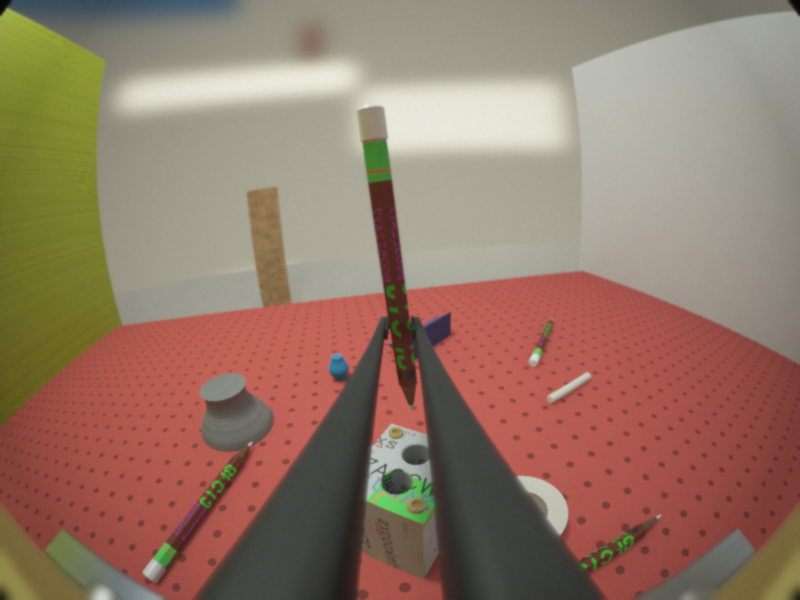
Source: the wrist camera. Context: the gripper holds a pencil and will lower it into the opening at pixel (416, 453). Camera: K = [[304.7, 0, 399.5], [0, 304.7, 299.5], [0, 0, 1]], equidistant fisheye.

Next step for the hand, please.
Swing the pencil's top 4 deg right and 6 deg farther from the camera, pivoting on its leading end. Shift the pencil 1 mm right and 26 mm closer to the camera. Then push it straight in.

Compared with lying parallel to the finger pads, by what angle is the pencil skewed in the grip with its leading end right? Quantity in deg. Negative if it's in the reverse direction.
7
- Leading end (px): [412, 410]
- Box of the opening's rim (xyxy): [401, 443, 430, 464]
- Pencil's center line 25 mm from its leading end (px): [406, 369]
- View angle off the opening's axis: 43 deg
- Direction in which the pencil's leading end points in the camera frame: [0.12, 0.91, 0.41]
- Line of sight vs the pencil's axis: 45 deg
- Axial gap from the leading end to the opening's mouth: 2 mm
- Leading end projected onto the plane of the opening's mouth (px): [412, 414]
